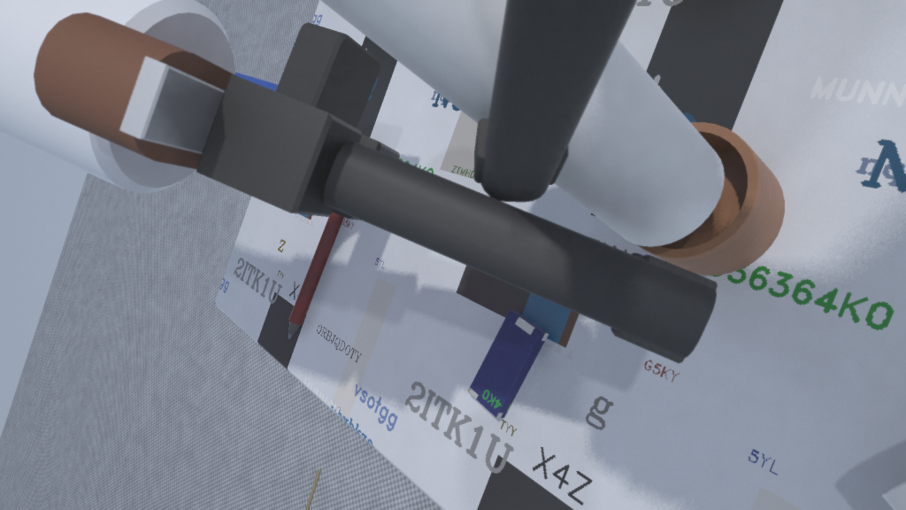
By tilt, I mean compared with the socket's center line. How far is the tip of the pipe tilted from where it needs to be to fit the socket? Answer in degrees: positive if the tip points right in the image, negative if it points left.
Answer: +4.1°
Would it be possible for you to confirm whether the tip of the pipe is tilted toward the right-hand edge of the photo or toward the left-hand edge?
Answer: It is tilted toward the right-hand edge.
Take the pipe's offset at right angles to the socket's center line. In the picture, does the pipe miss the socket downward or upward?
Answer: It misses downward in the picture.
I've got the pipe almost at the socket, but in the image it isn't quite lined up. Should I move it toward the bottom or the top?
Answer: top
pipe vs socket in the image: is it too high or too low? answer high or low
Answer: low
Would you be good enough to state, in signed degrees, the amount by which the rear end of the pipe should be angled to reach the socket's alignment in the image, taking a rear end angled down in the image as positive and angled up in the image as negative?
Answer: +12.5°
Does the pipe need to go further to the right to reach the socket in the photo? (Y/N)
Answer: Y
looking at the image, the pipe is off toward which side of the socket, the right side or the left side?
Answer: the left side
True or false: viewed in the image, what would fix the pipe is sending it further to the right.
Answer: True
